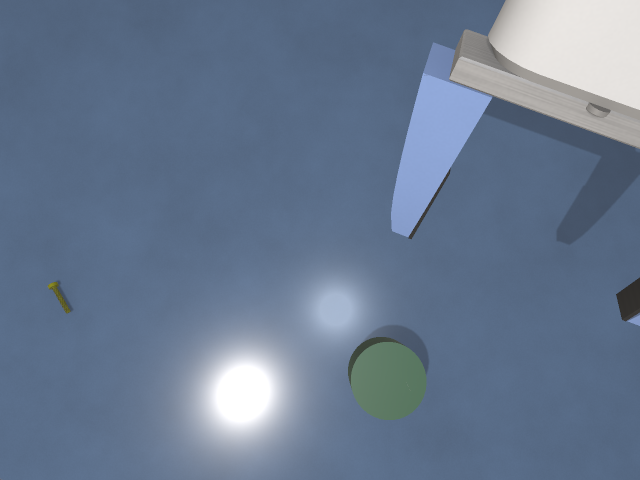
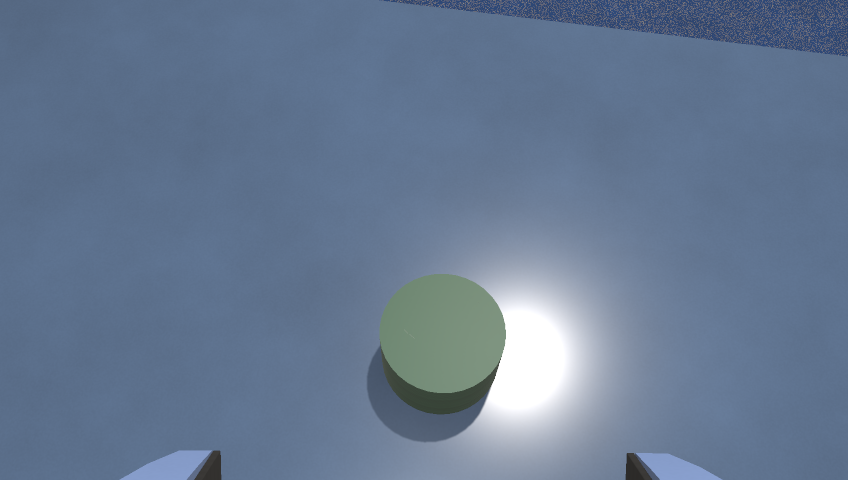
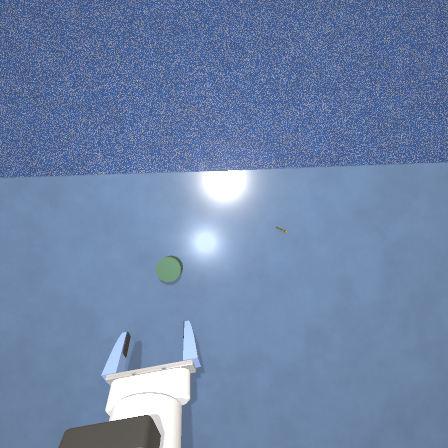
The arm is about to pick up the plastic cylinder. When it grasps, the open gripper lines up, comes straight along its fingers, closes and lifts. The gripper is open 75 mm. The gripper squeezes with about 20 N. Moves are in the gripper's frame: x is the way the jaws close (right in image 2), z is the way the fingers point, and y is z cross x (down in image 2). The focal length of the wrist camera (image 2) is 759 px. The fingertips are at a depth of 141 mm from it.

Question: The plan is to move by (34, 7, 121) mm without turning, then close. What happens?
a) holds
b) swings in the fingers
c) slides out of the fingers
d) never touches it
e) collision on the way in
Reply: e

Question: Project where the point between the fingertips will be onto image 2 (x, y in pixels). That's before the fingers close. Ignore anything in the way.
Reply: (520, 345)

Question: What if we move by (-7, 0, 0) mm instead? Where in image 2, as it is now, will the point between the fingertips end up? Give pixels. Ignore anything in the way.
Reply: (383, 479)

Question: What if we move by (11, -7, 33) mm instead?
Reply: (468, 388)

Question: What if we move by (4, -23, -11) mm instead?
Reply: (447, 376)
